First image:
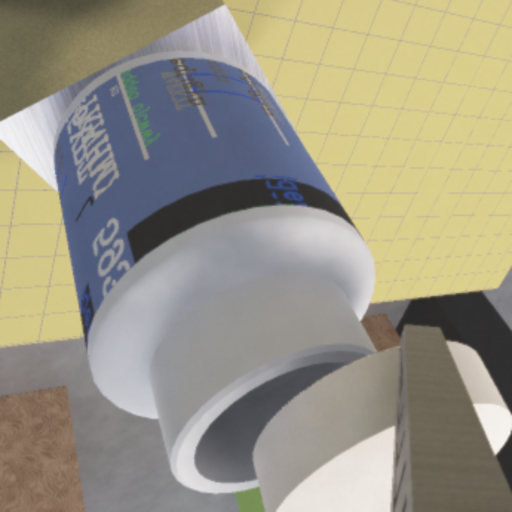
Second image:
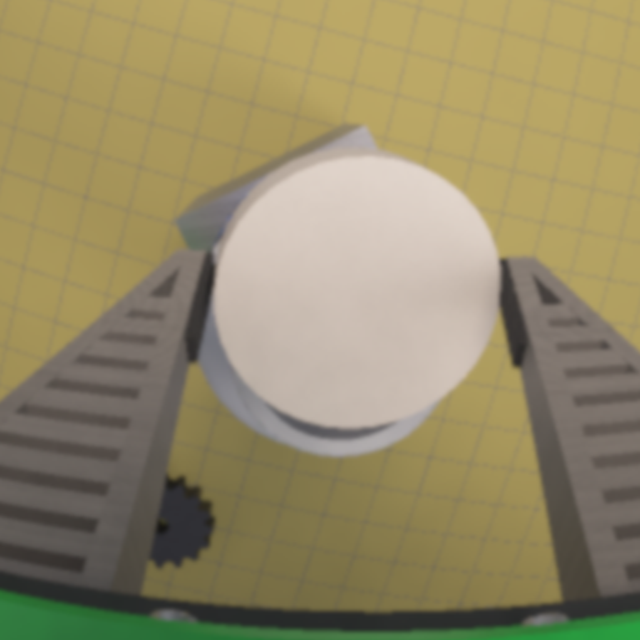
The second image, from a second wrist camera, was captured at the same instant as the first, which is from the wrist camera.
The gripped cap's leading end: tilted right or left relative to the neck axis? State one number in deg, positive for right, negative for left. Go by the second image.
-4
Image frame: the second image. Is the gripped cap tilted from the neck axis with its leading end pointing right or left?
Left
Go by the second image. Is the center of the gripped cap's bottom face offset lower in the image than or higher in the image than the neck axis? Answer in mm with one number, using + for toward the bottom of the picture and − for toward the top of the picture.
-16.4
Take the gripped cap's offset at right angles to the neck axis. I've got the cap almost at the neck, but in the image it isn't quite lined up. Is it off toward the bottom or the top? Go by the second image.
top
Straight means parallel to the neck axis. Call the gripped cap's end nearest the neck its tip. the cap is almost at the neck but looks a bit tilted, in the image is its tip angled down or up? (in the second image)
its tip is angled up.
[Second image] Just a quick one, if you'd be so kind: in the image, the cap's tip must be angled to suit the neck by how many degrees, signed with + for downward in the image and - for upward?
+5°
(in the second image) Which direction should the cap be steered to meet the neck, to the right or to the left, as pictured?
It should be steered to the left.
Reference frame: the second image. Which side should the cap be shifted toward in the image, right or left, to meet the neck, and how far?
Left, 0.8 mm
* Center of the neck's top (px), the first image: [287, 424]
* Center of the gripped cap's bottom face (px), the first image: [373, 414]
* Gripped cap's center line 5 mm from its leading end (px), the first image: [382, 438]
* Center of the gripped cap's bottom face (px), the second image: [349, 277]
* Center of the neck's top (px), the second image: [343, 357]
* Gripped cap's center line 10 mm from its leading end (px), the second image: [358, 293]
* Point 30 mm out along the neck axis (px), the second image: [359, 413]
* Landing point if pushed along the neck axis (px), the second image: [347, 273]
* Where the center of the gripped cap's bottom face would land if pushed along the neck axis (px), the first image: [364, 397]
